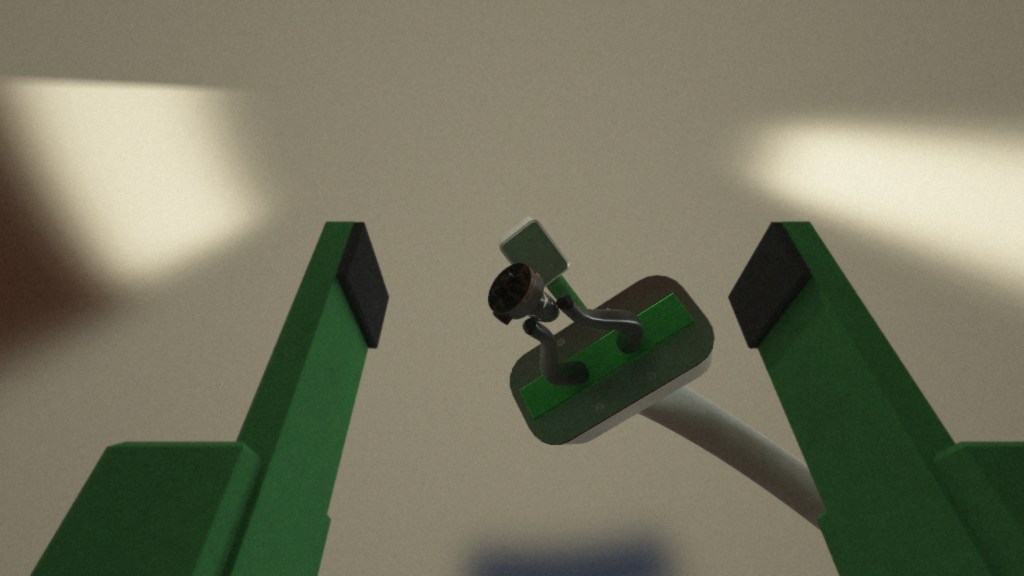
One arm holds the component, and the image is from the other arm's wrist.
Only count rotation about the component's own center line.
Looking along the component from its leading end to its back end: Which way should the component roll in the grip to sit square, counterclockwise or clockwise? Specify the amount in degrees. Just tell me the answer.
clockwise, 20°
